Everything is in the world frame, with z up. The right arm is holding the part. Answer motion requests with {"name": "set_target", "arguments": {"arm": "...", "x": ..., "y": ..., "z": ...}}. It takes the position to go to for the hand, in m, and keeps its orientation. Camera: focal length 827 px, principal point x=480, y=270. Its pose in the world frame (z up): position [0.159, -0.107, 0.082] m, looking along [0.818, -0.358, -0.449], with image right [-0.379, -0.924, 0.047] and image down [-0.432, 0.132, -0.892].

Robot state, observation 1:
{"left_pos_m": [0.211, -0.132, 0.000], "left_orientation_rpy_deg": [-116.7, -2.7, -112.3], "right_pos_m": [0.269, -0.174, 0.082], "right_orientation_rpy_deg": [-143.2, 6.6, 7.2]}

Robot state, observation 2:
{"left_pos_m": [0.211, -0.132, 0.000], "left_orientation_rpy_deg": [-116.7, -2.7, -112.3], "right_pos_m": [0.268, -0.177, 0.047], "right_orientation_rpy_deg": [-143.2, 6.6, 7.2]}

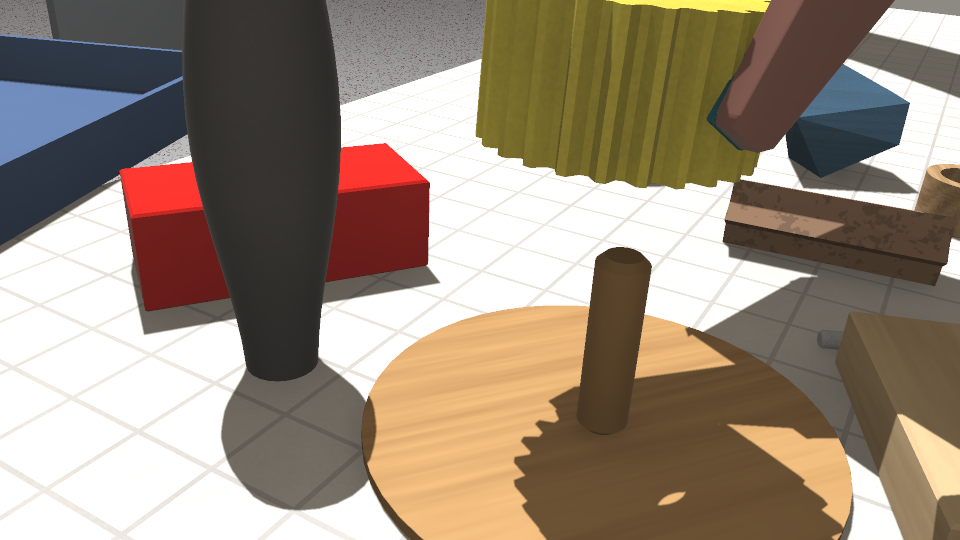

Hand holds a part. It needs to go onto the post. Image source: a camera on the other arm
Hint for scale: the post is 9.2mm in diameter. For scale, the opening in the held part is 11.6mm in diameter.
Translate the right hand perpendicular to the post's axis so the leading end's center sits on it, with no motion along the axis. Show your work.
Now at [0.268, -0.177, 0.047]
Move by [-0.007, 0.000, 0.000]
x: 0.268 - 0.007 = 0.261
y: -0.177 + 0.000 = -0.177
z: 0.047 + 0.000 = 0.047
Answer: {"name": "set_target", "arguments": {"arm": "right", "x": 0.261, "y": -0.177, "z": 0.047}}

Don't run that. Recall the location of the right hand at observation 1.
[0.269, -0.174, 0.082]

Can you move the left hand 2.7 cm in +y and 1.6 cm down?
{"name": "set_target", "arguments": {"arm": "left", "x": 0.211, "y": -0.105, "z": -0.016}}
